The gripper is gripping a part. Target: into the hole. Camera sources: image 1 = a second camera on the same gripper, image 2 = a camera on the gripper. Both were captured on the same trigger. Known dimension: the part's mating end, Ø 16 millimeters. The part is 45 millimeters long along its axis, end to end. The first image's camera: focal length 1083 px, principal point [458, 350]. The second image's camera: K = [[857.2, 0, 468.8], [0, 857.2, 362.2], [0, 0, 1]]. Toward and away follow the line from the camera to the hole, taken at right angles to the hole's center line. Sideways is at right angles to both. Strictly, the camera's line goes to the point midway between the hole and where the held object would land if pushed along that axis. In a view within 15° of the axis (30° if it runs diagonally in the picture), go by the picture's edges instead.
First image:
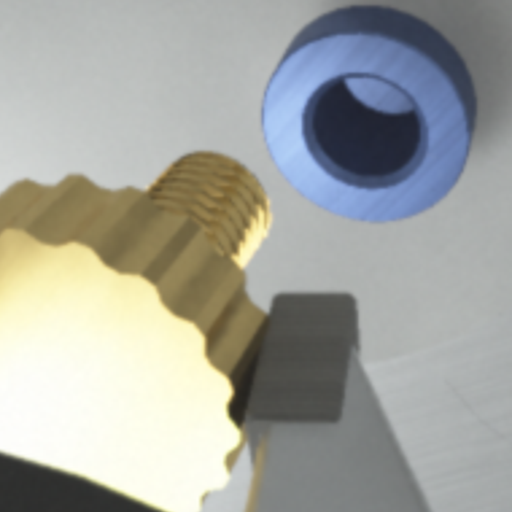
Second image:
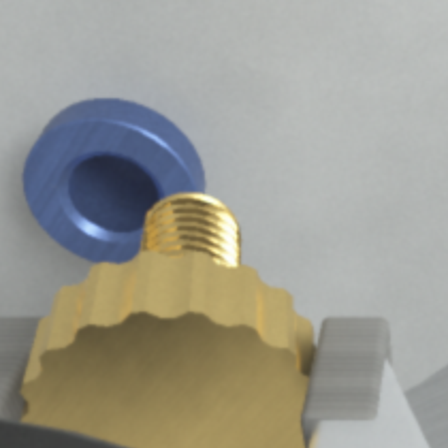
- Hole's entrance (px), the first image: [364, 133]
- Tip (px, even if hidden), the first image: [216, 201]
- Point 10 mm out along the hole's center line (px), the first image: [351, 167]
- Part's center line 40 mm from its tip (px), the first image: [81, 368]
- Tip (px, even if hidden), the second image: [193, 230]
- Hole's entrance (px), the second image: [112, 198]
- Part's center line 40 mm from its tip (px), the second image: [180, 396]
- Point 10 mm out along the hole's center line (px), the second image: [101, 225]
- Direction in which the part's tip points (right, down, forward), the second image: [-0.18, -0.68, 0.71]
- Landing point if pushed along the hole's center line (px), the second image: [206, 182]
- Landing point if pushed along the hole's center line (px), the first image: [250, 140]
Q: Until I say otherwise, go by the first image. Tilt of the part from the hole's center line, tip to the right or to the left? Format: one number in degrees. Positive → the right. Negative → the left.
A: 5.6
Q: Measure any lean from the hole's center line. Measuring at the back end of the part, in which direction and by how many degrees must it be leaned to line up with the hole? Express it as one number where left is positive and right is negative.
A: -5.6°
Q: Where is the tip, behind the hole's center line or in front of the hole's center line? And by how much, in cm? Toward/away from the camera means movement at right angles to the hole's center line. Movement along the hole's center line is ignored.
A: Behind, 1.0 cm
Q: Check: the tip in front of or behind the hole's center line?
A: Behind
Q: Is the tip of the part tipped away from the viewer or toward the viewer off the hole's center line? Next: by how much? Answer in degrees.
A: Away, 2.3 degrees
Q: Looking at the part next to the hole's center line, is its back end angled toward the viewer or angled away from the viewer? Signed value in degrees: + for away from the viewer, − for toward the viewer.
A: -2.3
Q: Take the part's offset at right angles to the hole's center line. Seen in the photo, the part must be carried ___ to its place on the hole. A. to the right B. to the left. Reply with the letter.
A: A
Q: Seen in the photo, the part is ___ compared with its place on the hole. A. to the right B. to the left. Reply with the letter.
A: B
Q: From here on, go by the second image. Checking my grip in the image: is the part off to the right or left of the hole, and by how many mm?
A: Right, 14 mm
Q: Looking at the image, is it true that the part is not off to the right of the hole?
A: No
